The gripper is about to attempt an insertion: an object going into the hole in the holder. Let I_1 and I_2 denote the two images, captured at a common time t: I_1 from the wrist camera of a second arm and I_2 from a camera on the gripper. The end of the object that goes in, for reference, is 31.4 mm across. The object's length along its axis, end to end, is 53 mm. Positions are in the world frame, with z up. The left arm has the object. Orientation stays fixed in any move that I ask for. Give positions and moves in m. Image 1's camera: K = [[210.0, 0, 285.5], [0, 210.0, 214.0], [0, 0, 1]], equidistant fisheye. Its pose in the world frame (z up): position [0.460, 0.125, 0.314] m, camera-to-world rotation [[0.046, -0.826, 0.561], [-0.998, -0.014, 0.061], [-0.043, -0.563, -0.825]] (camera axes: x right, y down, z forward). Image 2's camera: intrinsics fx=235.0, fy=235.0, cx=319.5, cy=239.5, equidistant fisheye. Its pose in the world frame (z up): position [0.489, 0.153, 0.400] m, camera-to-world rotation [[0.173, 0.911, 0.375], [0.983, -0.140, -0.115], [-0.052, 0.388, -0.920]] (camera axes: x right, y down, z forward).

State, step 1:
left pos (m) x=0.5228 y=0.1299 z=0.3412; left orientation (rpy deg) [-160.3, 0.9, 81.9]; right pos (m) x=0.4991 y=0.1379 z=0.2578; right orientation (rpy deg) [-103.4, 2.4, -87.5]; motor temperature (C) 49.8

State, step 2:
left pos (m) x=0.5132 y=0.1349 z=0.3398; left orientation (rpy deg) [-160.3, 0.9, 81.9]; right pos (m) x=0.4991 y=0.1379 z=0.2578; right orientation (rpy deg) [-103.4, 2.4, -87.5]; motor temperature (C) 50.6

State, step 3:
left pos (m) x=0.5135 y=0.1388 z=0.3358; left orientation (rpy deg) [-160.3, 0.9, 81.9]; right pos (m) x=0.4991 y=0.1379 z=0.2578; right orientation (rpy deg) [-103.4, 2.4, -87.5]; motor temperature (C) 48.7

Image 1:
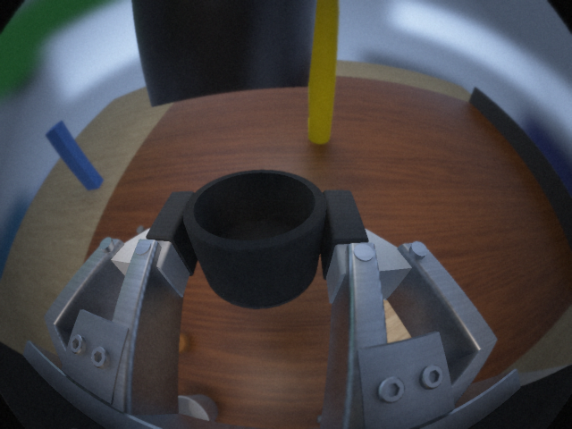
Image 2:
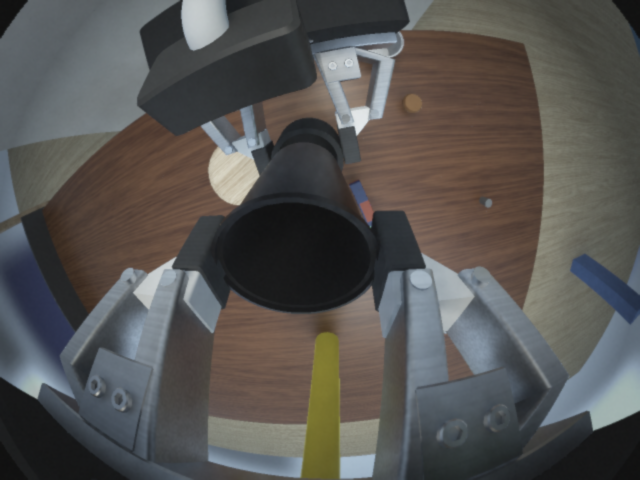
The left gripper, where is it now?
x=0.5135 y=0.1388 z=0.3358

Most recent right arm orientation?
[-103.4, 2.4, -87.5]

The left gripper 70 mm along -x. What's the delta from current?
x=-0.0700 y=0.0000 z=0.0000

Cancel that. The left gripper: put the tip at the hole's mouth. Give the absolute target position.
x=0.5094 y=0.1377 z=0.3059
